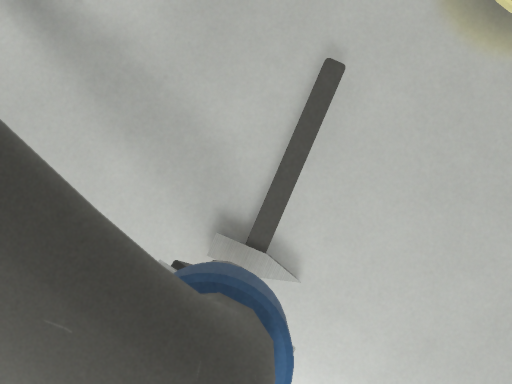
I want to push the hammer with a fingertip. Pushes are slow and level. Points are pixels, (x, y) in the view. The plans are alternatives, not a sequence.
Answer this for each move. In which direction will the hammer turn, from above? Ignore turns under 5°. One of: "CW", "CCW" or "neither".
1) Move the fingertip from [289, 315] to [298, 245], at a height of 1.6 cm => CCW
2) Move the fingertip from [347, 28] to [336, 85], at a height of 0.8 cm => neither
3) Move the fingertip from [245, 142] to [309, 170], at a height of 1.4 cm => CW
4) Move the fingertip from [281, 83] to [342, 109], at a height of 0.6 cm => CW
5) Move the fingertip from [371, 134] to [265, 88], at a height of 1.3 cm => CCW
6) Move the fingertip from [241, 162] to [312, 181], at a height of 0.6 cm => CW
